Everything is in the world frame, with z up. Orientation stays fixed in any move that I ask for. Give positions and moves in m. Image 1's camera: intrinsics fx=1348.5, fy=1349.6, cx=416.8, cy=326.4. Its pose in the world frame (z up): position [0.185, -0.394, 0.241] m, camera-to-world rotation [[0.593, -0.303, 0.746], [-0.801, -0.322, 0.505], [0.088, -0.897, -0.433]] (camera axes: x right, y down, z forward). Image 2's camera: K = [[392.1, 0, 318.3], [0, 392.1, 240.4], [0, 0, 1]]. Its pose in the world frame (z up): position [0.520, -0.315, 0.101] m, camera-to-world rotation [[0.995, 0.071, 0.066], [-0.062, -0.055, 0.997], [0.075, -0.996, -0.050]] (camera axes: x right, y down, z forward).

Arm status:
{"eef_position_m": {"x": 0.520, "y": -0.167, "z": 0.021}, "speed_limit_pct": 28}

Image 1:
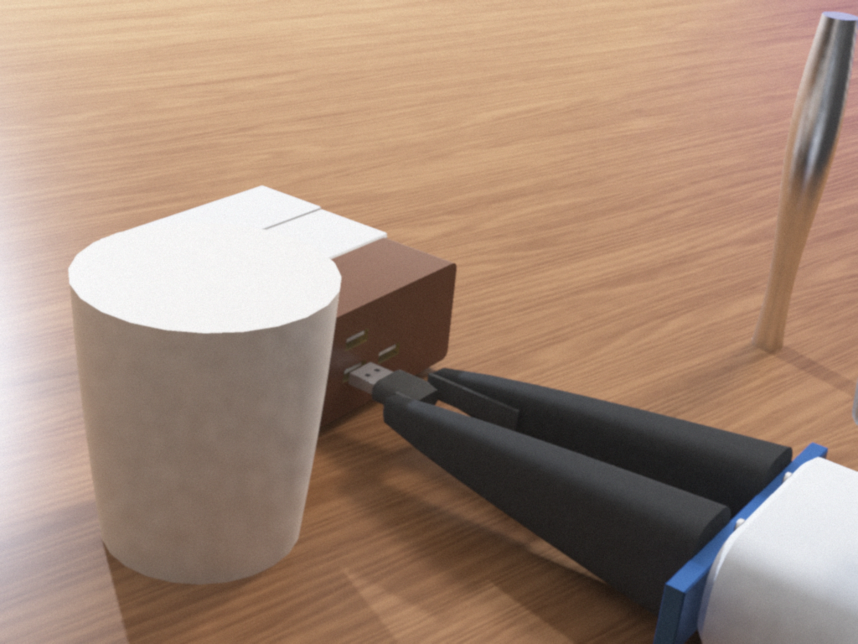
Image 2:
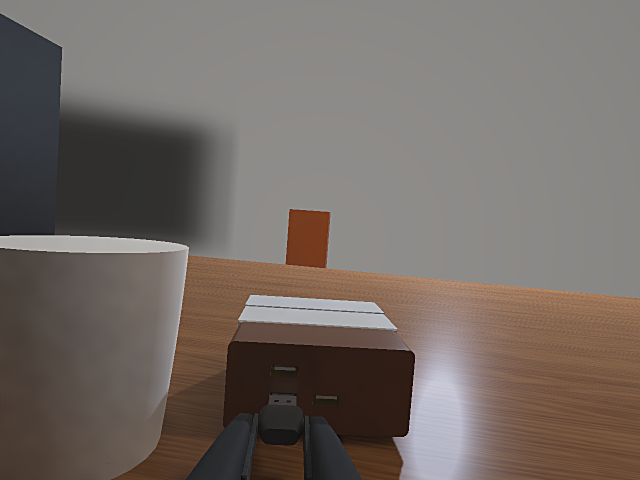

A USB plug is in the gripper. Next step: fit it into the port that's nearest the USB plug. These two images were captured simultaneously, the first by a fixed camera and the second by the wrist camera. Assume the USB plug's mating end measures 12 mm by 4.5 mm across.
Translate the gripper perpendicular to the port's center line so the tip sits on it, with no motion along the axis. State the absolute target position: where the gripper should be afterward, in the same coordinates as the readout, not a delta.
{"x": 0.520, "y": -0.167, "z": 0.021}
